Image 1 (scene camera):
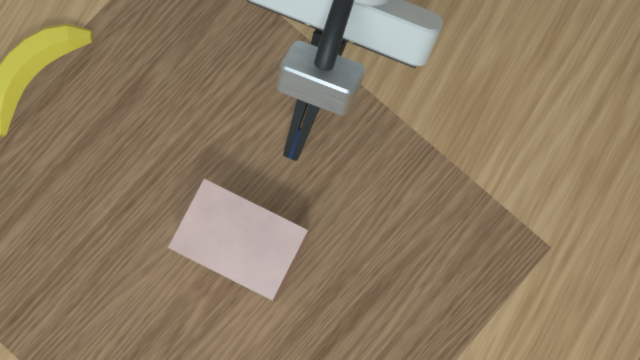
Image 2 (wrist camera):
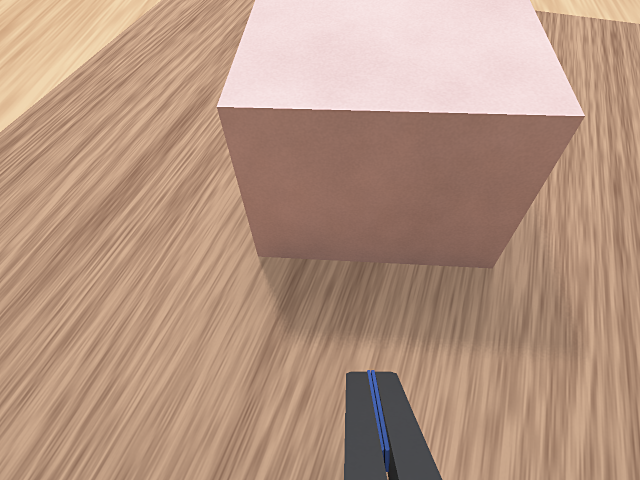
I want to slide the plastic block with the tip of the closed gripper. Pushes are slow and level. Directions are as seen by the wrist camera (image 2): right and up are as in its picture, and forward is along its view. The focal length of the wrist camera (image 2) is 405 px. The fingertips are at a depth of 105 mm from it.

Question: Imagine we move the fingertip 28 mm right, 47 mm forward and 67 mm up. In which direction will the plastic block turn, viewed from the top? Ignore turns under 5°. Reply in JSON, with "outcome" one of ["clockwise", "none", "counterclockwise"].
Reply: {"outcome": "counterclockwise"}

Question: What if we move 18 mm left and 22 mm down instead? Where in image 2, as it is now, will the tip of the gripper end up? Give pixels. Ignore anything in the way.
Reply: (302, 462)

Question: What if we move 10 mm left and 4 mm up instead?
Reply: (332, 365)

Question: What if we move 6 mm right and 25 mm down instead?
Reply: (393, 476)

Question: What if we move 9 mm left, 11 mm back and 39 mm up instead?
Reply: (340, 229)

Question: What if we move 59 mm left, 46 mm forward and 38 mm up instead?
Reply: (197, 235)
